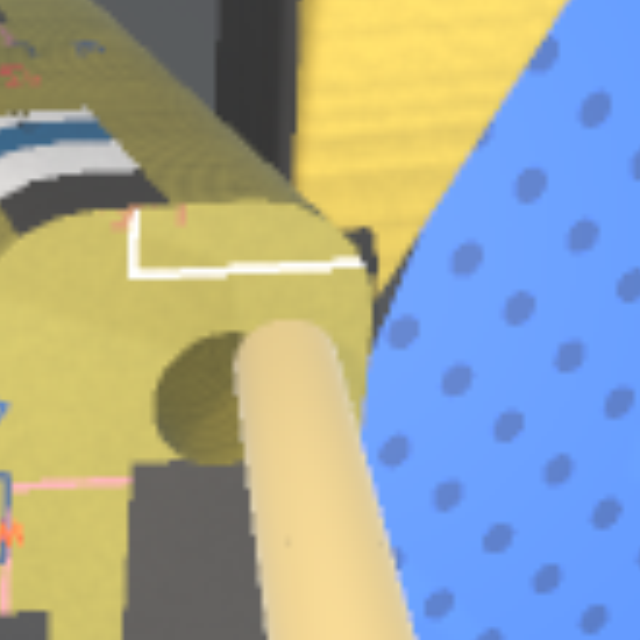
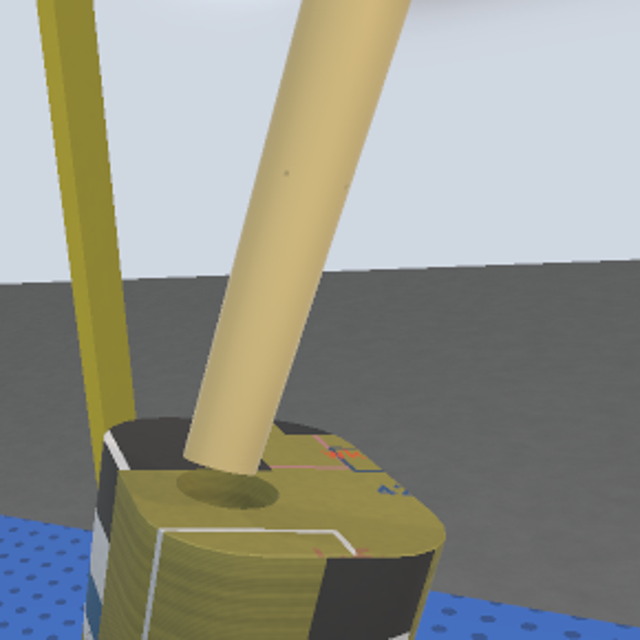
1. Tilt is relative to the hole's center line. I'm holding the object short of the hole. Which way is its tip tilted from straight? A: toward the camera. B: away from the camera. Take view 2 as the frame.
A
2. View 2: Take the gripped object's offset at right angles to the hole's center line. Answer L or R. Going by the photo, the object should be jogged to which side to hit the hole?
R
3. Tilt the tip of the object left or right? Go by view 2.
Right
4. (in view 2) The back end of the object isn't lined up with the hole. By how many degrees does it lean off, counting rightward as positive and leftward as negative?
+6°
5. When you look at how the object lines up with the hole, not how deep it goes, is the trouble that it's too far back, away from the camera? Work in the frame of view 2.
No
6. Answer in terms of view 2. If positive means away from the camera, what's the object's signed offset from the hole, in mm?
-4 mm
